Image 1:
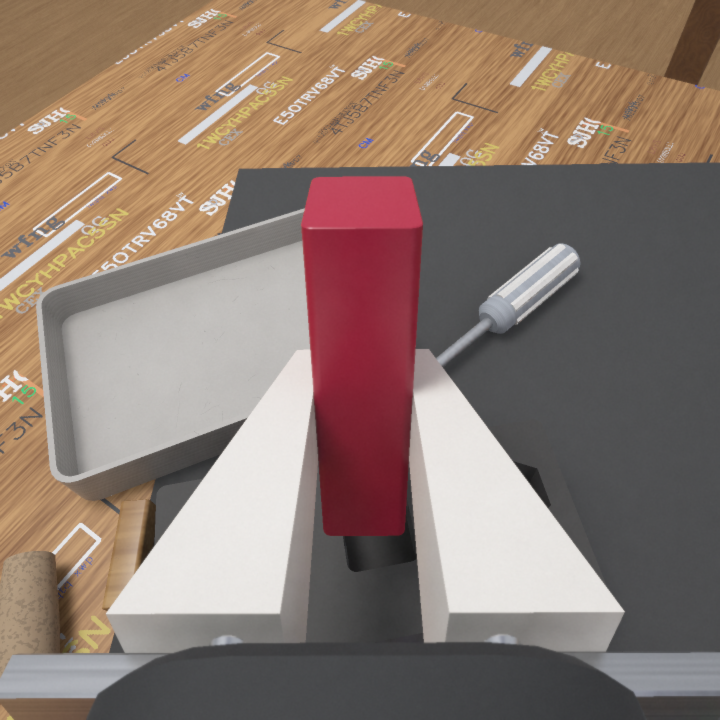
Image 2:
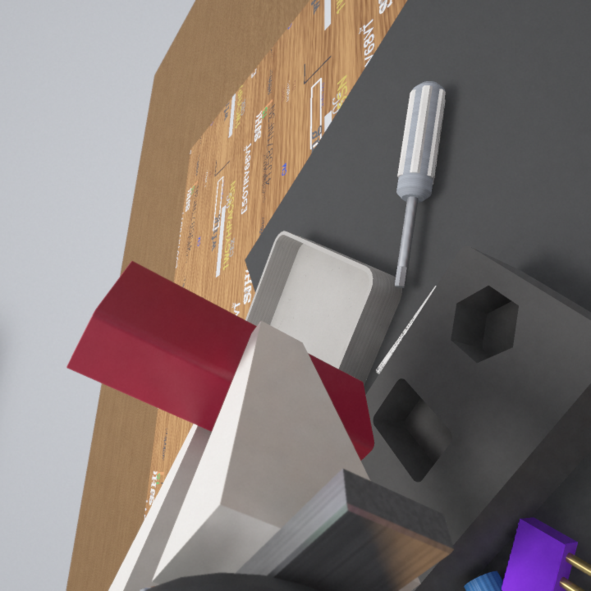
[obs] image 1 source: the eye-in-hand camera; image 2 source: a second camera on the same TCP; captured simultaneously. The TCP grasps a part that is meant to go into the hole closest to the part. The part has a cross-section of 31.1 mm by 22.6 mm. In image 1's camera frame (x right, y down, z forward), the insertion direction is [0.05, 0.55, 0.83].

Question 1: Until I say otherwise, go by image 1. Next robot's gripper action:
Swing the part's rear end 5° left and 21° to the near side, pivoting on its tip. Turn it 9° counterclockwise, as seen from its rear end. Shift the part 2.7 mm right and 1.2 mm to the far side. Then guide it straight in.
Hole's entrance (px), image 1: (375, 518)
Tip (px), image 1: (363, 492)
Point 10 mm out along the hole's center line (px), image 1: (374, 508)
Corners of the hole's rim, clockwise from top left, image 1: (334, 479), (400, 467), (420, 559), (348, 573)
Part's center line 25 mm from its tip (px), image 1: (363, 429)
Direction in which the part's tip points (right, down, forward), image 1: [0.01, 0.82, 0.57]
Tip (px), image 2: (348, 430)
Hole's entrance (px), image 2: (408, 427)
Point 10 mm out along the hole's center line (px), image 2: (390, 426)
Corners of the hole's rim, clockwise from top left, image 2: (401, 375), (455, 436), (417, 486), (370, 420)
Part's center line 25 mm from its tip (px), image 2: (286, 400)
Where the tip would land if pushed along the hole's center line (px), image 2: (406, 435)
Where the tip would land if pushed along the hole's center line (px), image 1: (368, 522)
